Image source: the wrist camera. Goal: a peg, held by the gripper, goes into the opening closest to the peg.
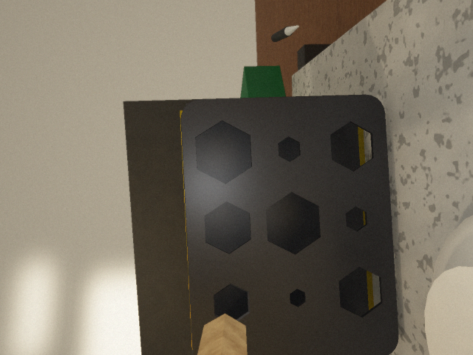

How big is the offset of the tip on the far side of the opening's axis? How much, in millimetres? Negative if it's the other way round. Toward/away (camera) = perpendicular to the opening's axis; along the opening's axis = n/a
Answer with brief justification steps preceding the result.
Tip at x=224, y=336, opening at x=231, y=303
Gap along the axis ≈ 45.1 mm
Pushed straight in, it lands at x=219, y=302
Its miss has a component of 4.0 px toward the camera
Scale that way ≈ 1.67 px/mm
Offset = 4.0 / 1.67 = 2.4 mm
Answer: -2.4

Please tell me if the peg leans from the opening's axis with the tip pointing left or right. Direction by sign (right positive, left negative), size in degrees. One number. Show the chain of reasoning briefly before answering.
Tip at x=224, y=336
10 mm back along its center line: x=224, y=347
If it were straight, that would be at x=226, y=346
The difference has a component of 2.6 px left
At about 2.31 px/mm, that's 2.6 / 2.31 = 1.1 mm
Its back end leans asin(1.1 / 10) = 6° that way, so its tip points right
Answer: 6

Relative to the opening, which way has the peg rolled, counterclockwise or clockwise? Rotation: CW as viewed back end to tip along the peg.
clockwise
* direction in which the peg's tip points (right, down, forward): [0.01, -0.01, 1.00]
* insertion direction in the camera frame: [-0.10, 0.02, 0.99]
